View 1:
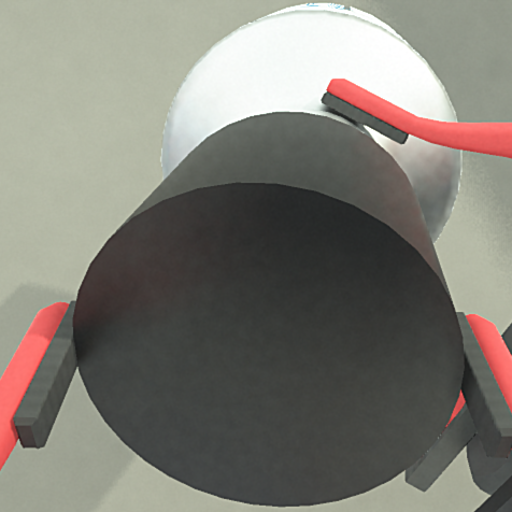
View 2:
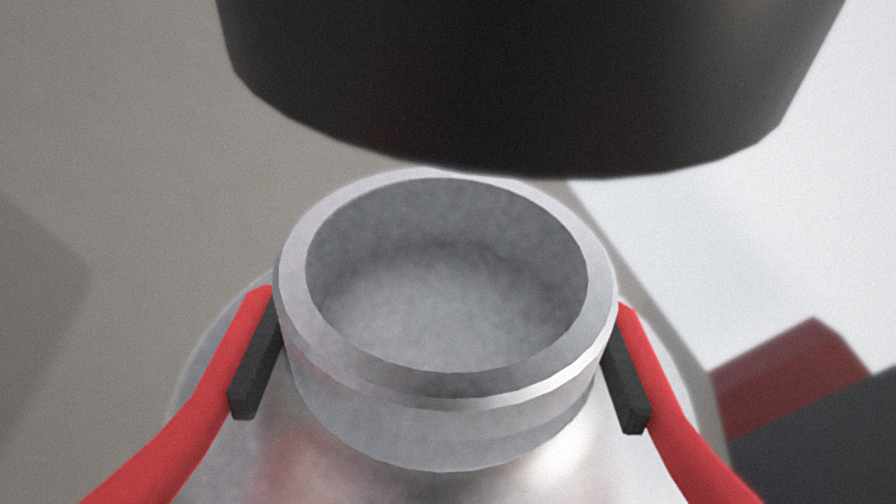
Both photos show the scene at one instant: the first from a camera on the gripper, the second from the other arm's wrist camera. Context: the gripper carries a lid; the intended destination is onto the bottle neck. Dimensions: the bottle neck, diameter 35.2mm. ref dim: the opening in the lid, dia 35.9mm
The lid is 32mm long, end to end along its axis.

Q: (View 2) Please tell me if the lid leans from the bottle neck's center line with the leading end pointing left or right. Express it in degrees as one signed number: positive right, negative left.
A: 0.0

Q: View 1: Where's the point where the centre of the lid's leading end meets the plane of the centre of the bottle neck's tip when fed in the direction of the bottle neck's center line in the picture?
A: (299, 197)

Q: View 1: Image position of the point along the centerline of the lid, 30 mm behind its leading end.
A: (263, 361)

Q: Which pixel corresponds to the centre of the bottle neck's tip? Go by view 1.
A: (299, 214)

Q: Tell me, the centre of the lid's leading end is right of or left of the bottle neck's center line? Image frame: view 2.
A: right

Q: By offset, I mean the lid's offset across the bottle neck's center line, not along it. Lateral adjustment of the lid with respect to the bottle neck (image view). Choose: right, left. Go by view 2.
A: Left

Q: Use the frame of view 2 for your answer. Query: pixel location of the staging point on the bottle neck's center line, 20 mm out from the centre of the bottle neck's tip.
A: (462, 65)

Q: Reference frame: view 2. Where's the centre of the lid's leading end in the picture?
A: (504, 37)

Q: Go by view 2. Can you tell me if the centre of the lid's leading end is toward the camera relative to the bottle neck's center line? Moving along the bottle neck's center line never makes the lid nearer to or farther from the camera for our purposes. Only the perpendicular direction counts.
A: no

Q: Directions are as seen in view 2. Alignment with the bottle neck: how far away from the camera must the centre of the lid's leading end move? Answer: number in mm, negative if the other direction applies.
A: -2

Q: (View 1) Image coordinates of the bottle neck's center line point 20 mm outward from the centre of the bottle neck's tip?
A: (290, 259)

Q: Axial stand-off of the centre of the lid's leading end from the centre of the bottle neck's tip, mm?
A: 22 mm

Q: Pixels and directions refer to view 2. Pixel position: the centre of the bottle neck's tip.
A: (448, 255)

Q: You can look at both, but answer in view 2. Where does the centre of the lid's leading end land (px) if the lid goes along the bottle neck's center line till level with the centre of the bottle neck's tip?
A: (477, 247)

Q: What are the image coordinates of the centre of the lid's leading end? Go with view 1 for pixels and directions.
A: (289, 244)
